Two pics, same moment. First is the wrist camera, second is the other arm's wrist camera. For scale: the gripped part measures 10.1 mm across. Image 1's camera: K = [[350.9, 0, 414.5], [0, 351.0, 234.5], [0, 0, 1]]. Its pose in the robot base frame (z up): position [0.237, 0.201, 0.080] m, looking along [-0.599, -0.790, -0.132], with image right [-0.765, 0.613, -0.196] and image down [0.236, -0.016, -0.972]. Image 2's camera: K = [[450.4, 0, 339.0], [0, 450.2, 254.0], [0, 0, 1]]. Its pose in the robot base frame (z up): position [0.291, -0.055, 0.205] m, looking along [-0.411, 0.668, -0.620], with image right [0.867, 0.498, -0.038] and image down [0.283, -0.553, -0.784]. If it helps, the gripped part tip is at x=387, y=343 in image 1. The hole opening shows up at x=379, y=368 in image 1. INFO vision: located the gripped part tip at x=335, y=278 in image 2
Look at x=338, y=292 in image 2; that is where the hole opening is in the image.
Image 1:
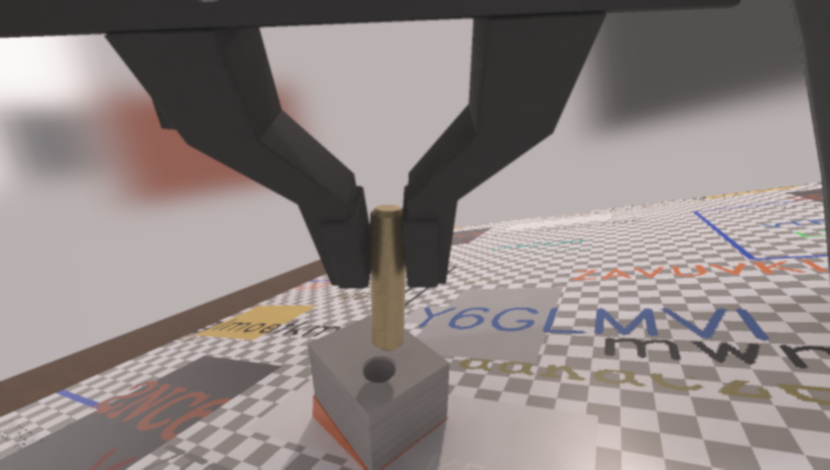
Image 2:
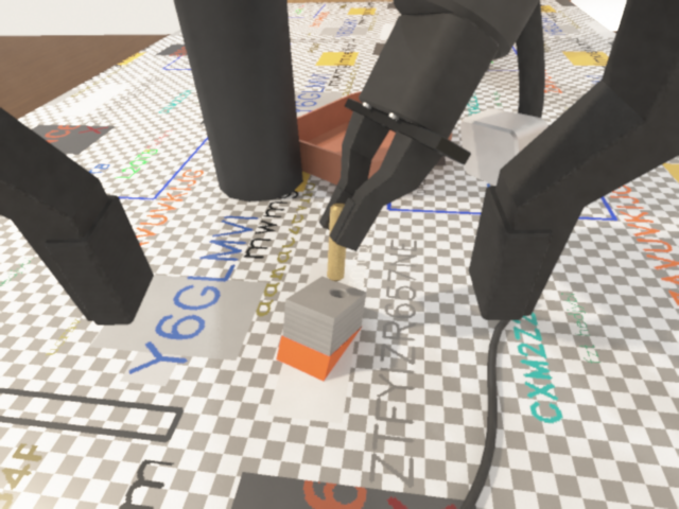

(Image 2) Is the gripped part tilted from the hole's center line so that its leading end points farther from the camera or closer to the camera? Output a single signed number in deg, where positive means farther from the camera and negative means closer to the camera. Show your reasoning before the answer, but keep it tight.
If it were straight, the gripped part would be seen about 64° from end-on
It's seen about 65° from end-on
Its back end leans 65 - 64 = 1° farther from the camera, so its leading end points closer to the camera
So: -1
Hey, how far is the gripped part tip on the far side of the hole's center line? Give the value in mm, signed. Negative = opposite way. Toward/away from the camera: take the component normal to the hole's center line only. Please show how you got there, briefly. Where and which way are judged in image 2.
Image 2: leading end at x=335, y=278, hole at x=338, y=292
Image 1: leading end at x=387, y=343, hole at x=379, y=368
Let g be the gap along the axis, d the offset away from image 2's camera, and s the offset to the right in image 2
s ≈ -3.0 mm
In image 2 it looks 7.8 mm out along the axis: 0.89 g + 0.46 d = 7.8
In image 1 it looks 3.0 mm across the axis (right is positive): 0.86 d - 0.51 s = 3.0
Solving: g = 7.9 mm, d = 1.7 mm
So: 1.7
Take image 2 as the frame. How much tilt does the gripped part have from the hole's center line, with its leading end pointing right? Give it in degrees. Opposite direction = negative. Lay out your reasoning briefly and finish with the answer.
Leading end at x=335, y=278
30 mm back along its center line: x=338, y=229
If it were straight, that would be at x=341, y=229
The difference has a component of 3.1 px left
At about 1.82 px/mm, that's 3.1 / 1.82 = 1.7 mm
Its back end leans asin(1.7 / 30) = 3° that way, so its leading end points right
So: 3
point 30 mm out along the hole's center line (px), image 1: x=375, y=285
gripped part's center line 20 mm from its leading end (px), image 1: x=388, y=286
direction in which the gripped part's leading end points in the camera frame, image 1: [-0.03, 0.95, 0.32]
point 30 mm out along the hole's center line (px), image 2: x=345, y=245
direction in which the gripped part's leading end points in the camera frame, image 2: [-0.06, 0.92, 0.38]
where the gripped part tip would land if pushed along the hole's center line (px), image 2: x=333, y=290
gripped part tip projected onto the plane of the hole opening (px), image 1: x=388, y=364
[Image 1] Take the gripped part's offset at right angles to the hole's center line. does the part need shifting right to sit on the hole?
no
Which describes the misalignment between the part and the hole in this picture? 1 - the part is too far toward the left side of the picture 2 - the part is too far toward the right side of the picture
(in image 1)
2
